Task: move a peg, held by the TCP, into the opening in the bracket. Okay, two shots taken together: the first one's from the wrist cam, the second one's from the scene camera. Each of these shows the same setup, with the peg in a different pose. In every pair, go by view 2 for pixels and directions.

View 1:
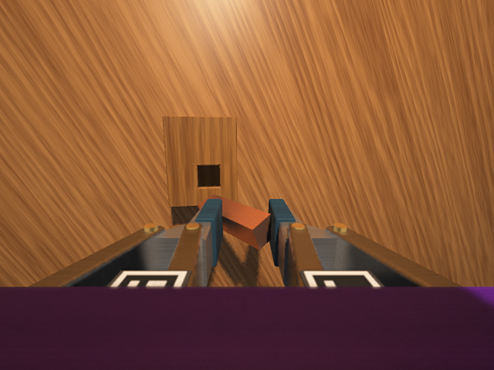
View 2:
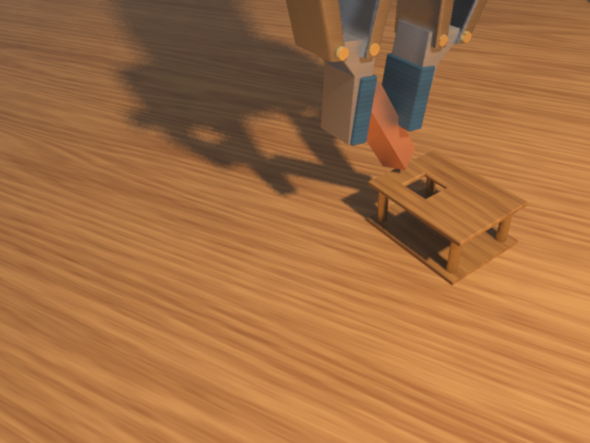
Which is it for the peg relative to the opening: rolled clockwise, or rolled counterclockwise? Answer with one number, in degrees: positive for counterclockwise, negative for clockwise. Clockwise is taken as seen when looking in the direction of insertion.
21
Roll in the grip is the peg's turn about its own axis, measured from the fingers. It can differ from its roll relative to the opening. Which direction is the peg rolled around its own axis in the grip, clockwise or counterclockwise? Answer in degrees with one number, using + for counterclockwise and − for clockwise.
22
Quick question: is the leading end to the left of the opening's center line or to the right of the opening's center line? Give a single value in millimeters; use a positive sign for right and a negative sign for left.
-13.6
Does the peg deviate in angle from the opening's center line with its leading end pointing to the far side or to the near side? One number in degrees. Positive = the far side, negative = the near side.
25
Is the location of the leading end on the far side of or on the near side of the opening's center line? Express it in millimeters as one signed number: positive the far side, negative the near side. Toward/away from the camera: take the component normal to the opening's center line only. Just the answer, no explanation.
12.9
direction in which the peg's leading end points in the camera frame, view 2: [0.46, 0.46, 0.76]
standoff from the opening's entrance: 6.0 mm

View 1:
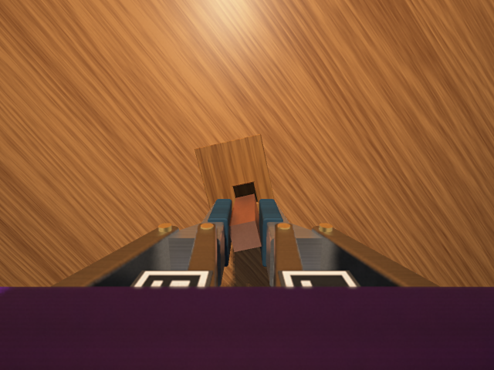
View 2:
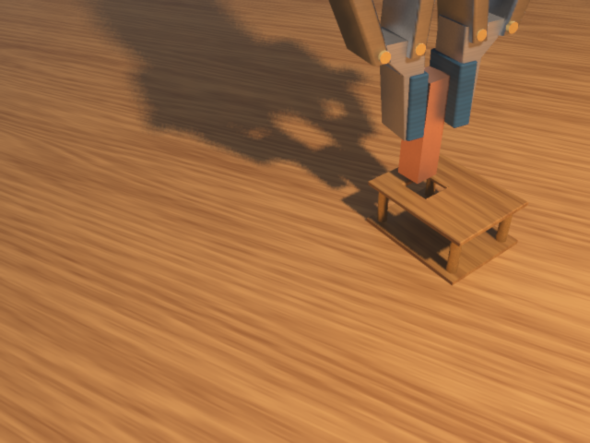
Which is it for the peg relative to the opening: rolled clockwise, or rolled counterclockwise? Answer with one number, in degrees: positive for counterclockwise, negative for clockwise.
1
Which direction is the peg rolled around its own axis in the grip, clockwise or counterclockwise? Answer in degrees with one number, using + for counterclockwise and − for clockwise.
13
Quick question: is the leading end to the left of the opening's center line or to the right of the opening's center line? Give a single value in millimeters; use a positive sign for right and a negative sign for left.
-4.5
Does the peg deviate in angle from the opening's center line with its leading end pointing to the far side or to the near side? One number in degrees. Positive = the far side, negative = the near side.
-1
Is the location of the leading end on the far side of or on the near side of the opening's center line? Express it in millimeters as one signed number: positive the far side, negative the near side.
4.1
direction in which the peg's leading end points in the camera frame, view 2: [0.03, 0.79, 0.61]
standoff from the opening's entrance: 3.5 mm

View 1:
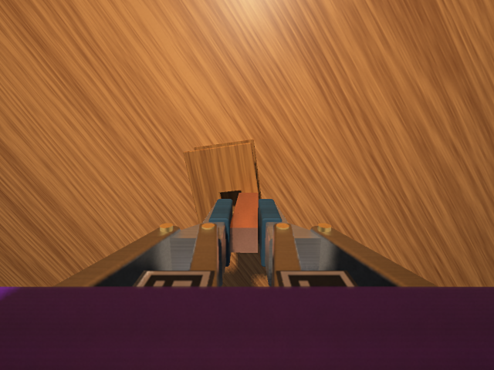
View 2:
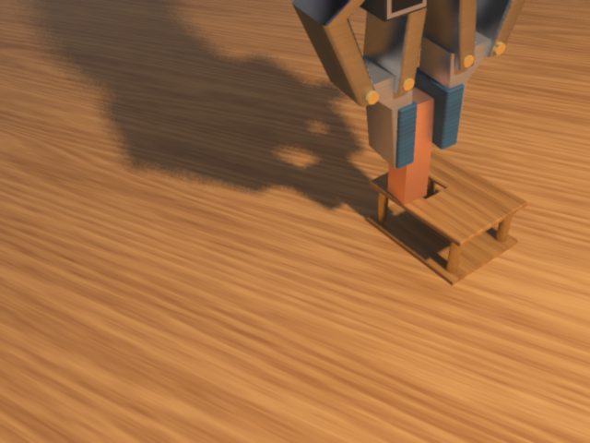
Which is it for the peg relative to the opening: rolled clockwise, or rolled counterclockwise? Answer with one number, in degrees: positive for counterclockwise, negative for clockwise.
-7
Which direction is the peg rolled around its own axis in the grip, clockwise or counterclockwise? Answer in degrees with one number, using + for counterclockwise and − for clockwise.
1
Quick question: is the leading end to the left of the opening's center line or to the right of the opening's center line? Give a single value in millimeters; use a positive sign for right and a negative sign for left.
-8.0
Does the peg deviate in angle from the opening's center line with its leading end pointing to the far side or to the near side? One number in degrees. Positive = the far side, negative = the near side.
1
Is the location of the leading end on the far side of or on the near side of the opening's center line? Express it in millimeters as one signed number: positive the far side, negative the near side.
-8.1
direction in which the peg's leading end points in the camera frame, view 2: [0.07, 0.77, 0.64]
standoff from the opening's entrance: 0.4 mm

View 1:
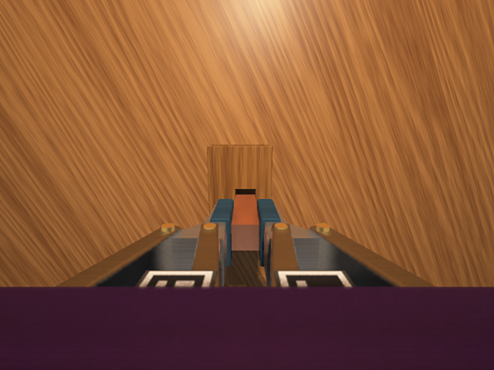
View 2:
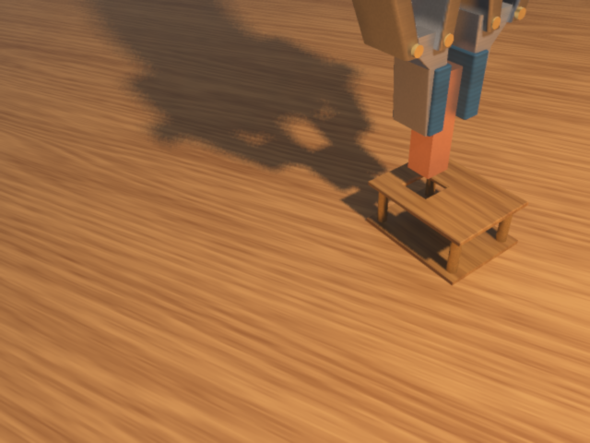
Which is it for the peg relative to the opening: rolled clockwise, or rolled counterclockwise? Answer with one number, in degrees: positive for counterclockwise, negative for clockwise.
0
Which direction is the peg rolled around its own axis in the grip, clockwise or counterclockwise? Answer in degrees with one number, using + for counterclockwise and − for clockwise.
0
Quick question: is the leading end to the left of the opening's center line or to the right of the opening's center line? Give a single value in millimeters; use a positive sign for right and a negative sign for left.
0.0
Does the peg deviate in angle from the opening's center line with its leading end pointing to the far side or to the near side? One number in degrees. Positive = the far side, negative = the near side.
0
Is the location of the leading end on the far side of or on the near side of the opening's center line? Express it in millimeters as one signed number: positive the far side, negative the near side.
0.0
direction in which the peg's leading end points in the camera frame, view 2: [0.05, 0.78, 0.63]
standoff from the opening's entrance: 9.6 mm

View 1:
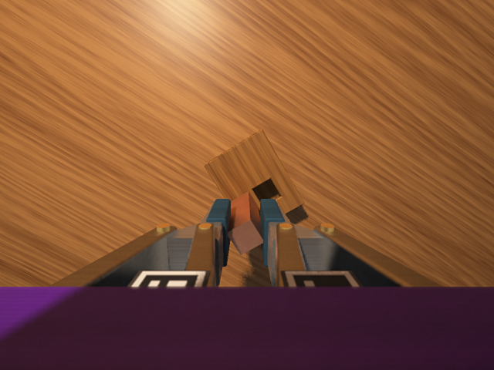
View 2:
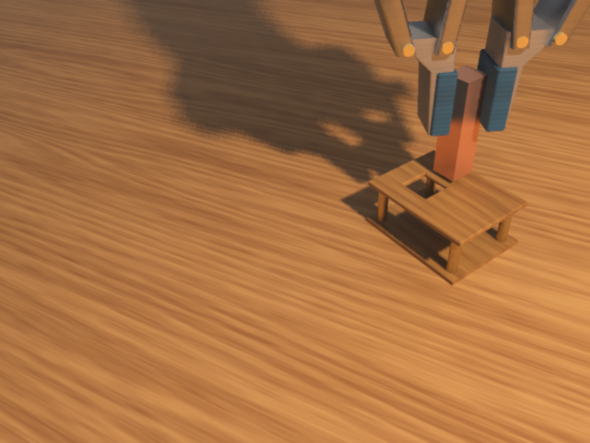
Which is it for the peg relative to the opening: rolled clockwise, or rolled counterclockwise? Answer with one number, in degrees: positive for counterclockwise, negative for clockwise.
0
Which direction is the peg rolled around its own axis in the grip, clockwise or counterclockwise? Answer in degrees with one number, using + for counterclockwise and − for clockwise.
31
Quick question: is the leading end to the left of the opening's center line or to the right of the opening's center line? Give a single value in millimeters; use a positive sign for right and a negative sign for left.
11.3
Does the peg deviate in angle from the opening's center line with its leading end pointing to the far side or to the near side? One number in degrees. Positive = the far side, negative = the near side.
0
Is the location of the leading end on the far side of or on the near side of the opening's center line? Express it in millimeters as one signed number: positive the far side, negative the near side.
11.4
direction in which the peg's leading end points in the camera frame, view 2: [0.05, 0.78, 0.63]
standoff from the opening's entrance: 2.1 mm
